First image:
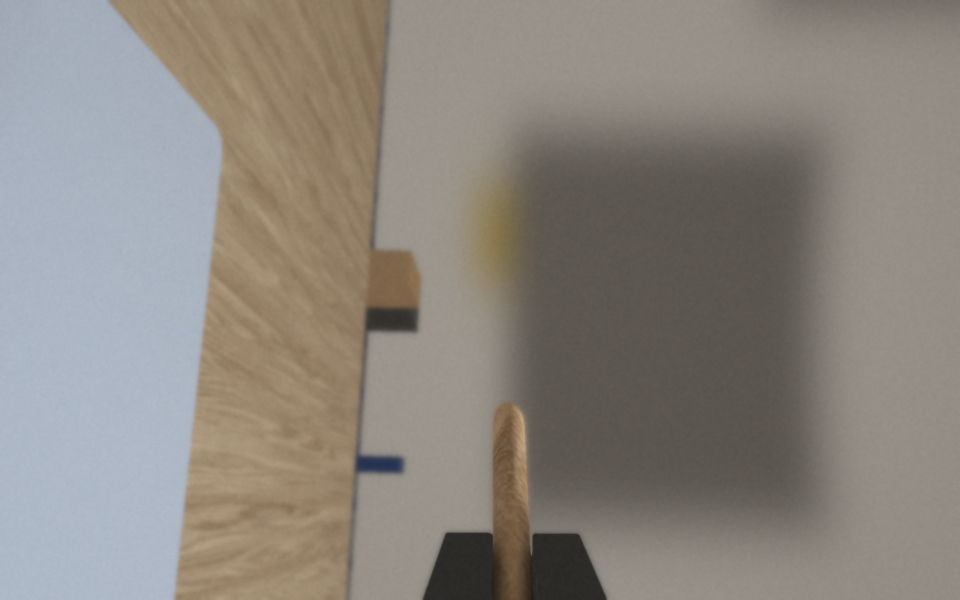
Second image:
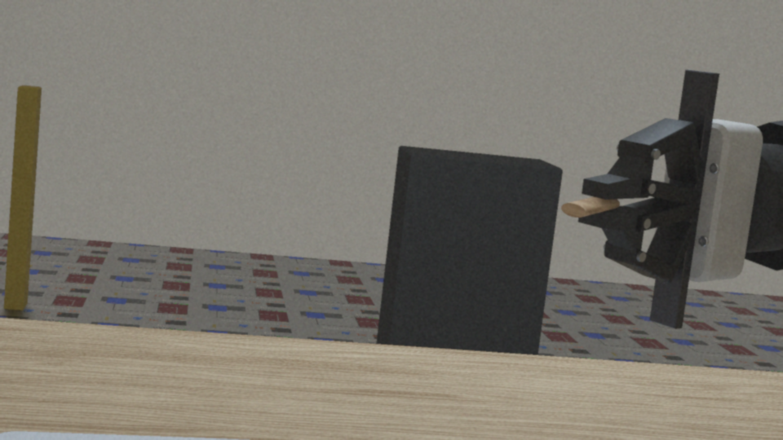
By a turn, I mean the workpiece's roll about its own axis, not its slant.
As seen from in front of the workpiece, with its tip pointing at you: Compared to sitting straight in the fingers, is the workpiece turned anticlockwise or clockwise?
Clockwise
